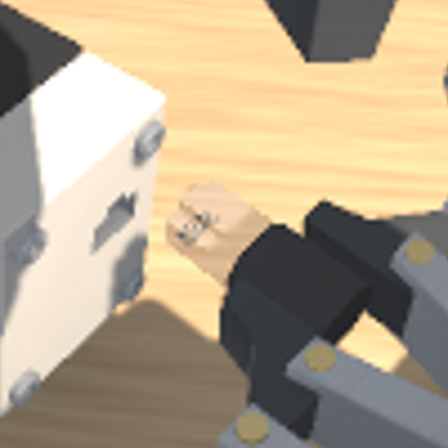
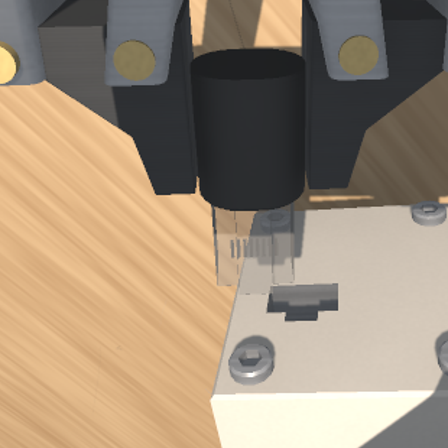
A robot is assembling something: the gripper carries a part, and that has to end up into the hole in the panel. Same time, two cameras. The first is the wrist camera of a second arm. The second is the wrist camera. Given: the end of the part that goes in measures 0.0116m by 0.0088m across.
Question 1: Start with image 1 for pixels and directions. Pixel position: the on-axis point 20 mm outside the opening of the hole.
(208, 280)

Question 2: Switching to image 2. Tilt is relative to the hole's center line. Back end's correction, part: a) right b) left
b

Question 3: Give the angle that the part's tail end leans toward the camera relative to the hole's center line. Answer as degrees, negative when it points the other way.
1

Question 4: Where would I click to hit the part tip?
(255, 272)

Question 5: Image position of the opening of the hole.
(302, 297)

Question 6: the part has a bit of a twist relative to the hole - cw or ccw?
ccw

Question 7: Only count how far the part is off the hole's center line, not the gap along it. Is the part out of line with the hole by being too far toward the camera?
Yes

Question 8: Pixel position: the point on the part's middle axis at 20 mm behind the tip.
(251, 158)

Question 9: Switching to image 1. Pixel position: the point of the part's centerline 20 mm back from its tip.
(277, 275)

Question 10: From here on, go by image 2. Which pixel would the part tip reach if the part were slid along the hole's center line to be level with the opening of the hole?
(264, 322)

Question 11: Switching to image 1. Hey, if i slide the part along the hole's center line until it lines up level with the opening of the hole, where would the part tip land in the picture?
(138, 180)

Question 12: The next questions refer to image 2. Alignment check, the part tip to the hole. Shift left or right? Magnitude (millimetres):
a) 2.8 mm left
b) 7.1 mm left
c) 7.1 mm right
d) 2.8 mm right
c

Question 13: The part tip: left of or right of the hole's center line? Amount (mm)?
7.1 mm left

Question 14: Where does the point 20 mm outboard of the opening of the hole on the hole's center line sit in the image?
(289, 198)

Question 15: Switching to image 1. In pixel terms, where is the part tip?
(187, 209)

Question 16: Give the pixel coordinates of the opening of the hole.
(114, 222)

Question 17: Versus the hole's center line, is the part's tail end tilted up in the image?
no

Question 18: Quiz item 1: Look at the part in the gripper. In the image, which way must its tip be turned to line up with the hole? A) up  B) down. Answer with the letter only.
B
